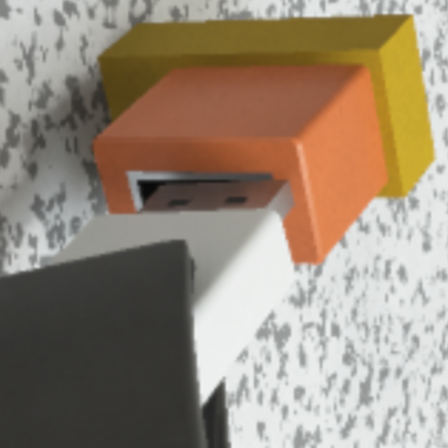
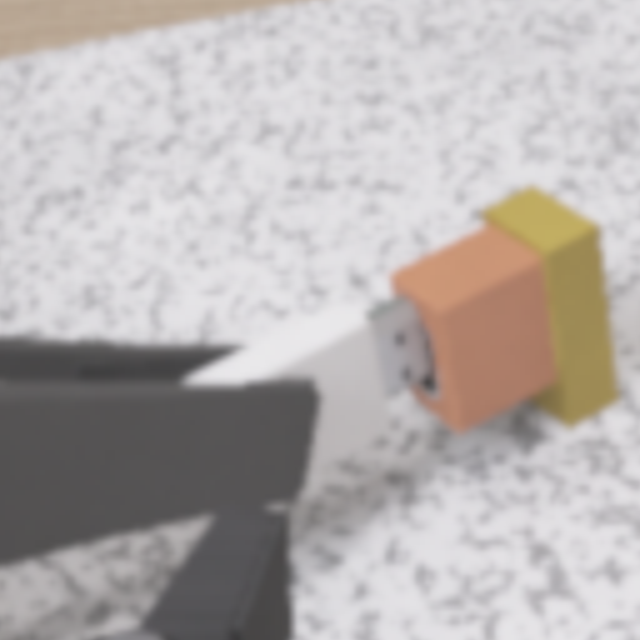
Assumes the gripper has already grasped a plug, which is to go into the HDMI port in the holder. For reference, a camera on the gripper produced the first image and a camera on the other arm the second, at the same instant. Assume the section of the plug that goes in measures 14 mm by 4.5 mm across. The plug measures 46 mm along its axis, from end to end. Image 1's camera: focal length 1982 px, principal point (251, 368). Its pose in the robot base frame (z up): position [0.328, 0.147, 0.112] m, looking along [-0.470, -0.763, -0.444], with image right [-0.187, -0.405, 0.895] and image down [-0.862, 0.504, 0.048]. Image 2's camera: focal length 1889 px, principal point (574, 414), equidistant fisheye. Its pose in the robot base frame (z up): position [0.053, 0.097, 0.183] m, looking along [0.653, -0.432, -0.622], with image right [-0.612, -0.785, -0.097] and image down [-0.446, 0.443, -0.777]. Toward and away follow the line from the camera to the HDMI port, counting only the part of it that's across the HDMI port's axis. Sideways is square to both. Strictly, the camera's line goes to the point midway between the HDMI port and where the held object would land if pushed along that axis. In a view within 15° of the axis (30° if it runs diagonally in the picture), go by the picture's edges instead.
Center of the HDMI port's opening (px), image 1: (204, 202)
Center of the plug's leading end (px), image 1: (230, 201)
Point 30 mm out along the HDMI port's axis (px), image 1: (59, 353)
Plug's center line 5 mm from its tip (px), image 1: (210, 225)
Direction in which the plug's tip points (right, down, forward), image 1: [0.38, -0.54, 0.75]
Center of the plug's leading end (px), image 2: (417, 338)
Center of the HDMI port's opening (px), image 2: (423, 355)
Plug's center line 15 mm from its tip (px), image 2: (333, 383)
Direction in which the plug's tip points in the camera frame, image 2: [0.76, -0.45, 0.47]
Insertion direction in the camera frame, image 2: [0.79, -0.44, 0.43]
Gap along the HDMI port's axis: 0 mm
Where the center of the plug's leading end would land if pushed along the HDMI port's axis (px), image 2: (419, 337)
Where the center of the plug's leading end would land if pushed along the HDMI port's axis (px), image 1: (231, 200)
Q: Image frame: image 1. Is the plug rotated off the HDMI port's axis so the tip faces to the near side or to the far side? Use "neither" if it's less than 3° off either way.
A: neither
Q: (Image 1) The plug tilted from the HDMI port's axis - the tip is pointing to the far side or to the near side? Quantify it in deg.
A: Near side, 1°
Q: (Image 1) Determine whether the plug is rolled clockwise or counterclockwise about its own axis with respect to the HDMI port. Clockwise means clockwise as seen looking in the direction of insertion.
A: Counterclockwise
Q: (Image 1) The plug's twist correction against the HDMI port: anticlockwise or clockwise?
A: The twist correction is clockwise.
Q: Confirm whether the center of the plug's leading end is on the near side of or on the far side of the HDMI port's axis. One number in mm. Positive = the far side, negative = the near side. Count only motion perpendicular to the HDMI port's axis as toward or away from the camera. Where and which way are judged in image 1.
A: -3
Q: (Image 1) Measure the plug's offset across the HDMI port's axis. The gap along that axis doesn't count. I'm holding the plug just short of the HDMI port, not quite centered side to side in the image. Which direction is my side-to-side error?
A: Rightward.
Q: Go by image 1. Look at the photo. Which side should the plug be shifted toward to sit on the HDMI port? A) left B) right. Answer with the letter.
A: A
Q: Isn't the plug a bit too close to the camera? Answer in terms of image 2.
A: Yes
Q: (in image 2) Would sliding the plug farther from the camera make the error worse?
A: No
